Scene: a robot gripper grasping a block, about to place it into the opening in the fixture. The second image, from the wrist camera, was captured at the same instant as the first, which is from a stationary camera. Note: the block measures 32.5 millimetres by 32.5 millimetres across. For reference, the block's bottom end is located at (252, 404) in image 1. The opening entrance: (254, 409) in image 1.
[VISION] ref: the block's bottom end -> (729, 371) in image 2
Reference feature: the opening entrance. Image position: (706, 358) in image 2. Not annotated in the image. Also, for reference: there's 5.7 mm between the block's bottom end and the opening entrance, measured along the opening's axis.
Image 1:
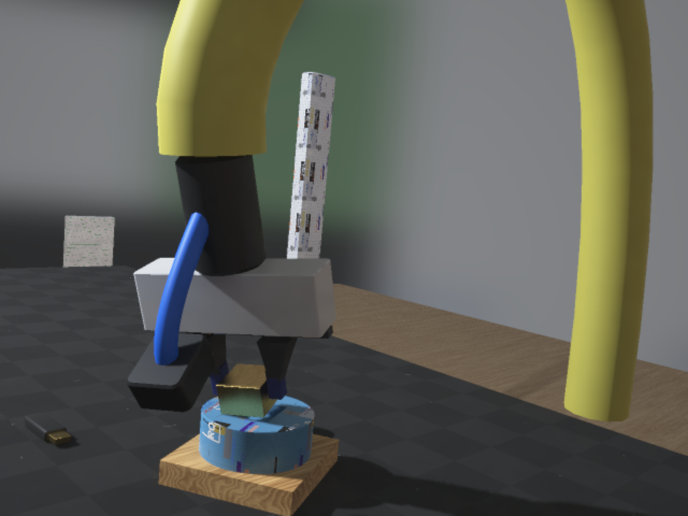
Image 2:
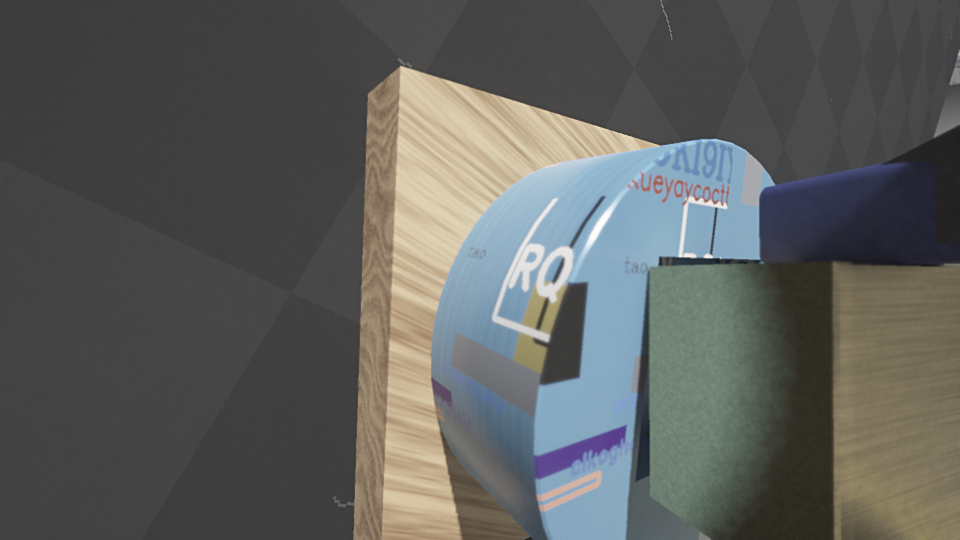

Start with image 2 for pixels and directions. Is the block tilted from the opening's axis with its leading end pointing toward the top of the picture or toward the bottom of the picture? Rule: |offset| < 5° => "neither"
neither
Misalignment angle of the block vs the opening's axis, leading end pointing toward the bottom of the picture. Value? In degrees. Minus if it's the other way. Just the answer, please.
+3
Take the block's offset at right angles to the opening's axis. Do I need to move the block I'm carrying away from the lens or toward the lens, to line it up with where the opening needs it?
I need to move it away from the lens.
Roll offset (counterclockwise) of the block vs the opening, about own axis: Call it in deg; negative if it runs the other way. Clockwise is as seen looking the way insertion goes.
0
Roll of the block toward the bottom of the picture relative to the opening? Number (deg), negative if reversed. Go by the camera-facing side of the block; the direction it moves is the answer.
0
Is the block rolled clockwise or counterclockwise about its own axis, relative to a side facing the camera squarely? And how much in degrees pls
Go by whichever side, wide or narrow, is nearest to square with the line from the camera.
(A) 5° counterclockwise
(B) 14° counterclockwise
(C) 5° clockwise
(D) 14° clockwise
B
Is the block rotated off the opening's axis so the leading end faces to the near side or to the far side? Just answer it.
Far side
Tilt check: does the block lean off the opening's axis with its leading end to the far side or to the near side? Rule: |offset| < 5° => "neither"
Far side
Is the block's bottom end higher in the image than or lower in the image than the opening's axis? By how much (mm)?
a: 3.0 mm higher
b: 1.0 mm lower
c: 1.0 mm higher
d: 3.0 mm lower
b
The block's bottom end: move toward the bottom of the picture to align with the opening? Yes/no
No
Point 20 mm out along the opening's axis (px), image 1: (256, 382)
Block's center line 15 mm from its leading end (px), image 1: (249, 385)
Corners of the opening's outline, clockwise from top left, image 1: (220, 412), (243, 398), (287, 407), (267, 422)
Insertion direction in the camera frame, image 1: [-0.09, 0.99, 0.12]
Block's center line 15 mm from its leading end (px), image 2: (846, 399)
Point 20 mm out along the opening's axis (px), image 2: (860, 402)
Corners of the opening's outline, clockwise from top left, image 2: (659, 256), (762, 259), (740, 430), (634, 482)
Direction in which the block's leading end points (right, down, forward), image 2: [-0.35, 0.01, 0.94]
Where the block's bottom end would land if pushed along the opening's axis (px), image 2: (693, 360)
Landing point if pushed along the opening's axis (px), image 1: (251, 411)
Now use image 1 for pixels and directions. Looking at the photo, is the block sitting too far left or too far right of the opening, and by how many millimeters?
Too far left, 2.0 mm
